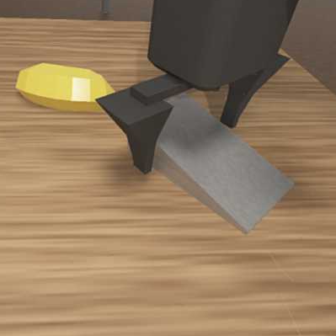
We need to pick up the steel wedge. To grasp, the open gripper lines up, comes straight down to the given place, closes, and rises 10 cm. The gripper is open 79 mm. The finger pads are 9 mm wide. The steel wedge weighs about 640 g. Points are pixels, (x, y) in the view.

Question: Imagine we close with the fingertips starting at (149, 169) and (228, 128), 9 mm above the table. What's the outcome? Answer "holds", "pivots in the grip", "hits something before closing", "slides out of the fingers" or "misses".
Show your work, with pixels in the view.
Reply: Way in: clear.
The fingers overlap it by 11 mm from their tips.
Width at the pads: 58 mm
Once gripped, the pads press on it about 5° from head-on.
Weight: about 640 g
Center of mass: (193, 147), 1 mm horizontally from the middle of where it's gripped
The pads can hold that.
Answer: holds
